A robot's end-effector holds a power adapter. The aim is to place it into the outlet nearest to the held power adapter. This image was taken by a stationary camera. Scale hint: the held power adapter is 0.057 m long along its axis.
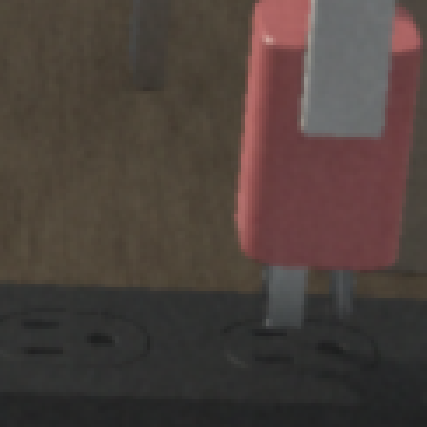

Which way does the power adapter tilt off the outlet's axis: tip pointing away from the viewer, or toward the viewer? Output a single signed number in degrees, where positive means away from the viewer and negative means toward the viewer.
+4.6

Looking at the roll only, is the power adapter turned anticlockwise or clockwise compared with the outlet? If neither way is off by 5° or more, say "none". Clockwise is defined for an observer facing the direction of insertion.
none

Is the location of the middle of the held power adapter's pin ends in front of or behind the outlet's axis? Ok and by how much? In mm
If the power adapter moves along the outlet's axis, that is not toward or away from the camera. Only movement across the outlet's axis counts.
0 mm

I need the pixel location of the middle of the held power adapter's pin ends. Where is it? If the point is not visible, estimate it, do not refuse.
[308, 313]

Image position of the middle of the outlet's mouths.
[300, 346]

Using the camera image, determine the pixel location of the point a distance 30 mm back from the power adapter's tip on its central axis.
[323, 164]

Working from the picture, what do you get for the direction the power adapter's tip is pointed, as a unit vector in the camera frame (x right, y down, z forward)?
[-0.08, 0.87, 0.48]

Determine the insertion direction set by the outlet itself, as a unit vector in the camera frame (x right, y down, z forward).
[-0.07, 0.91, 0.41]

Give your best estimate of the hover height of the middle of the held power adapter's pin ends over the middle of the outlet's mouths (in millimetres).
7 mm

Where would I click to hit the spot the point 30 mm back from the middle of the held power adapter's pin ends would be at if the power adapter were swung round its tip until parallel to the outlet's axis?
[321, 159]

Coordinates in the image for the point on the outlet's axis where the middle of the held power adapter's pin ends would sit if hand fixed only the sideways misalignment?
[303, 313]

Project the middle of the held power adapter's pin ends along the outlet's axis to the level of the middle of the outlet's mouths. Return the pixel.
[305, 346]

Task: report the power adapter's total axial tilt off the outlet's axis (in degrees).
4.6°
